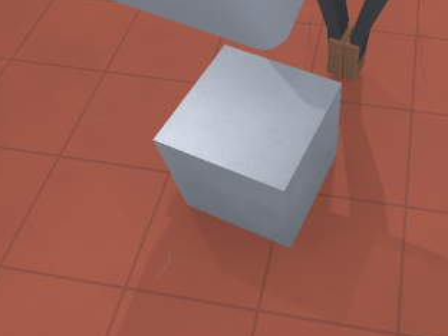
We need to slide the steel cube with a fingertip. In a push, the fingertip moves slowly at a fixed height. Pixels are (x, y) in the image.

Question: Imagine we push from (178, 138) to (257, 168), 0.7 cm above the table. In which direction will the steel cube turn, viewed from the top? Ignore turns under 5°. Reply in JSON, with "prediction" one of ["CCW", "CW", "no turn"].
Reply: {"prediction": "no turn"}
